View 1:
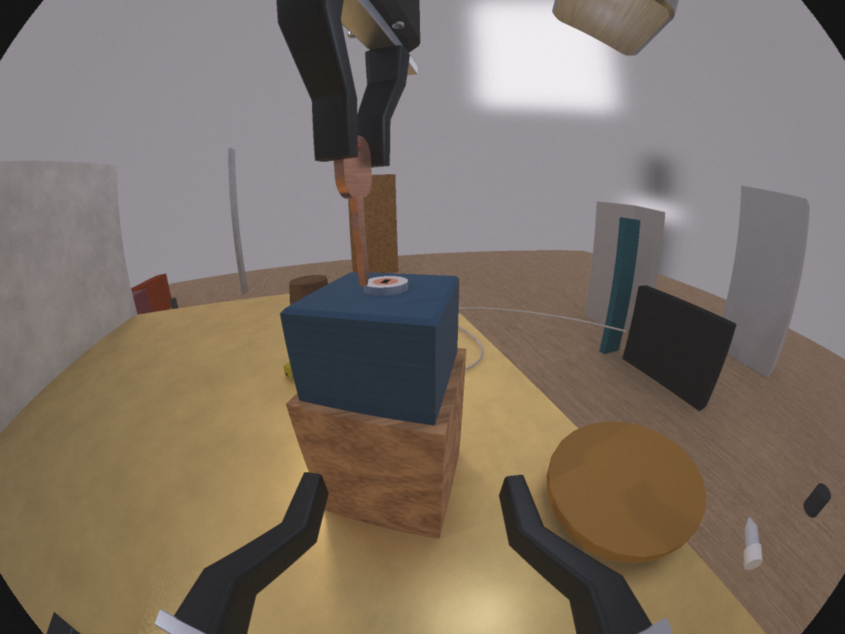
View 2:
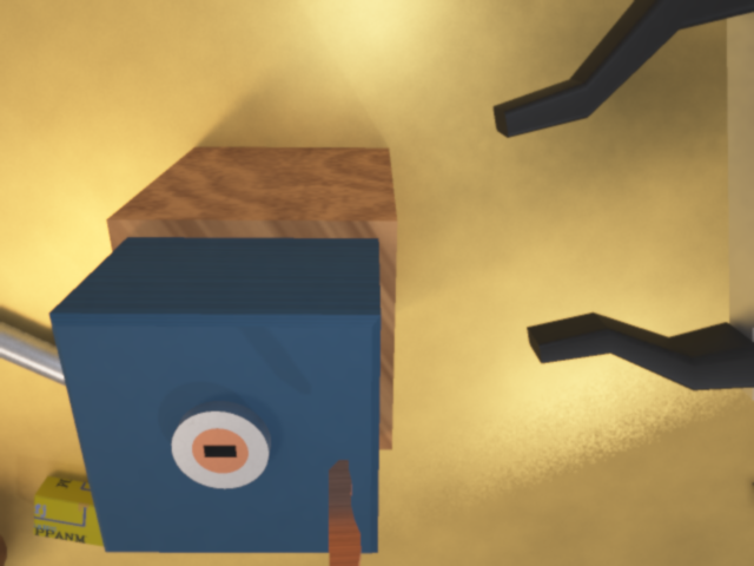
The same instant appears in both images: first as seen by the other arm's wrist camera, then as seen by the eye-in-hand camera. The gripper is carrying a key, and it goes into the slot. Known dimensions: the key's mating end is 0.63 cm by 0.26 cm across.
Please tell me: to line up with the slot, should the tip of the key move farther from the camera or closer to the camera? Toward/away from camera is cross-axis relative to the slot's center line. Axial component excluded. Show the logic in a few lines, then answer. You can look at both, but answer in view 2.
View 2: tip at [343, 464], slot at [220, 451]
View 1: tip at [363, 285], slot at [385, 281]
Let g be the gap along the axis, d the offset away from view 2's camera, and s the offset to the right in view 2
s ≈ 26.3 mm
In view 2 it looks -4.2 mm out along the axis: 0.66 g + 0.74 d - 0.1 s = -4.2
In view 1 it looks -1.0 mm out along the axis: 0.97 g + 0.14 d - 0.21 s = -1.0
Solving: g = 5.7 mm, d = -7.2 mm
Answer: Farther
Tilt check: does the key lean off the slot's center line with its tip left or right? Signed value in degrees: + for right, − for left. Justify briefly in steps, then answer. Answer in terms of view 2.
Tip at [343, 464]
20 mm back along its center line: [346, 539]
If it were straight, that would be at [339, 540]
The difference has a component of 7.3 px right
At about 5.52 px/mm, that's 7.3 / 5.52 = 1.3 mm
Its back end leans asin(1.3 / 20) = 4° that way, so its tip points left
Answer: -4
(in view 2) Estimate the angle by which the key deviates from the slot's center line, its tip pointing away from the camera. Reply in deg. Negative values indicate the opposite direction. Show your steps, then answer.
Tip at [343, 464]
20 mm back along its center line: [346, 539]
If it were straight, that would be at [339, 540]
The difference has a component of 1.3 px closer to the camera
At about 4.16 px/mm, that's 1.3 / 4.16 = 0.3 mm
Its back end leans asin(0.3 / 20) = 1° that way, so its tip points farther from the camera
Answer: 1
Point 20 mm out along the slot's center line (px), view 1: [383, 239]
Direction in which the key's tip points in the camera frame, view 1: [0.03, 0.91, 0.42]
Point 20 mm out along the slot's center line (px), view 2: [196, 521]
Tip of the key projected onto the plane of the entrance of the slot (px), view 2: [344, 446]
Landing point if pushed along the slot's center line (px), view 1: [364, 299]
